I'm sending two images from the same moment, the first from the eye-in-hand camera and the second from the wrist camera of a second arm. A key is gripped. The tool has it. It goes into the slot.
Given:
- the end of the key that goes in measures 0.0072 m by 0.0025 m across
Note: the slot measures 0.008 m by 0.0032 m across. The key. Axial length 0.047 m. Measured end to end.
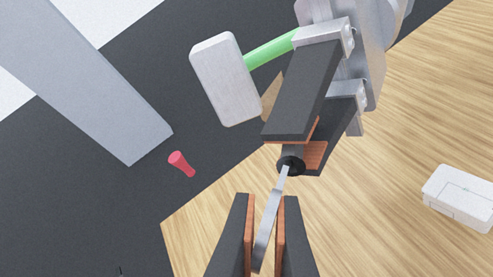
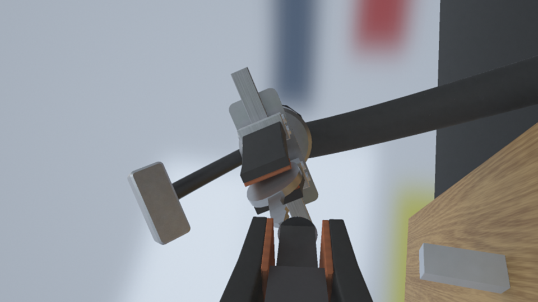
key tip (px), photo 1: [285, 168]
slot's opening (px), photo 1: [290, 166]
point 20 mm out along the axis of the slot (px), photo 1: [287, 202]
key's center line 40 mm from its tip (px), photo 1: [261, 243]
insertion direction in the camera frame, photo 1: [0.18, -0.64, 0.75]
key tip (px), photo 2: [282, 224]
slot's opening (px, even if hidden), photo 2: [297, 234]
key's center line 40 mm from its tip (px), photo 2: [272, 178]
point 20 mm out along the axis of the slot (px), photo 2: [297, 207]
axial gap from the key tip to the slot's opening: 6 mm
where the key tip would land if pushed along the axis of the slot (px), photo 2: [281, 233]
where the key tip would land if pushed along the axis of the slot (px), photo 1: [287, 158]

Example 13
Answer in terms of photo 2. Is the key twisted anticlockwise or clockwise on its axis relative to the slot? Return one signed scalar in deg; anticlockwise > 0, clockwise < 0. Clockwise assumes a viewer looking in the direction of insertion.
-29

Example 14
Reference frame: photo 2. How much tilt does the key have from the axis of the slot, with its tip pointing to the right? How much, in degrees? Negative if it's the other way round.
9

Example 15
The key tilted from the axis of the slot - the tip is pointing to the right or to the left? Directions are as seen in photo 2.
right

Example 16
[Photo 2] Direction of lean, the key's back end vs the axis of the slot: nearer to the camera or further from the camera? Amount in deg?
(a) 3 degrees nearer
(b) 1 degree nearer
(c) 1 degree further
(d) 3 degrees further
a

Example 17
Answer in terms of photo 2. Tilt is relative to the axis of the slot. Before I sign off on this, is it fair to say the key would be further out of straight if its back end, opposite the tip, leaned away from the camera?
No
